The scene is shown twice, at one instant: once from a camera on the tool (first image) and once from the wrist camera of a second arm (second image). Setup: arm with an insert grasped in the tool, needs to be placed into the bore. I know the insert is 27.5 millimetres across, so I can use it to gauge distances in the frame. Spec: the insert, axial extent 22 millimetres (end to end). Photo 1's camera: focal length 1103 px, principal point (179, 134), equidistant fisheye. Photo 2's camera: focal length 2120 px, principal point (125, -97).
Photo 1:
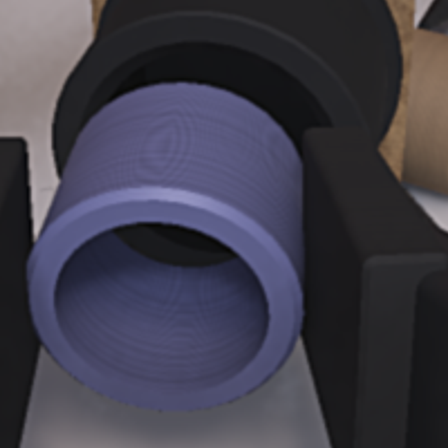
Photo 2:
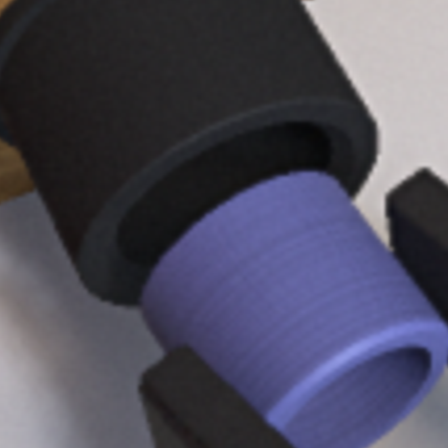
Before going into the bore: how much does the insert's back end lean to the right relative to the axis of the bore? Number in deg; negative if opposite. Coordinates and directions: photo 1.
+6
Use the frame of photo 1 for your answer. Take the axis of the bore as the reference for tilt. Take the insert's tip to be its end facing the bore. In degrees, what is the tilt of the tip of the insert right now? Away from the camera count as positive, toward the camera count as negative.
+3°
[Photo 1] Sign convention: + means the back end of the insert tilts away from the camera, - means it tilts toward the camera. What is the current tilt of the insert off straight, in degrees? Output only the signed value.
-3
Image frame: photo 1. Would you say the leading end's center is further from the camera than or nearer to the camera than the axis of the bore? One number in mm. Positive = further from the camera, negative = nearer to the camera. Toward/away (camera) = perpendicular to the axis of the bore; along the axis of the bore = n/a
+0.7
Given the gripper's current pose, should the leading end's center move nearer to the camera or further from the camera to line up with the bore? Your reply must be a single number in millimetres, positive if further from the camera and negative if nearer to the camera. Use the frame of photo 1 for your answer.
-0.7
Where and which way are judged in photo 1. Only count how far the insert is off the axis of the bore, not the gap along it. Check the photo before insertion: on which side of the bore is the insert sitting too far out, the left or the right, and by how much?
The left, 1.3 mm
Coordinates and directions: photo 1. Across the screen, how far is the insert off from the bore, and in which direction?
1.3 mm to the left
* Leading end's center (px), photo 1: (185, 192)
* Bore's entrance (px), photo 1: (208, 165)
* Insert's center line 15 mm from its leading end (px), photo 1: (169, 268)
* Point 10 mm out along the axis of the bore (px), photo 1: (190, 211)
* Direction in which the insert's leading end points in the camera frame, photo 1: [0.11, -0.47, 0.87]
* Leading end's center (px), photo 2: (243, 254)
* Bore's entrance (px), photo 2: (232, 209)
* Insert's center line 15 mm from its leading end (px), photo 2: (314, 356)
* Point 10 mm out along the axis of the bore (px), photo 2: (270, 278)
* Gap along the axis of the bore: 5.8 mm
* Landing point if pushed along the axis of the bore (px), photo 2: (221, 214)
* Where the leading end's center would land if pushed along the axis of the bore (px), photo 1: (196, 166)
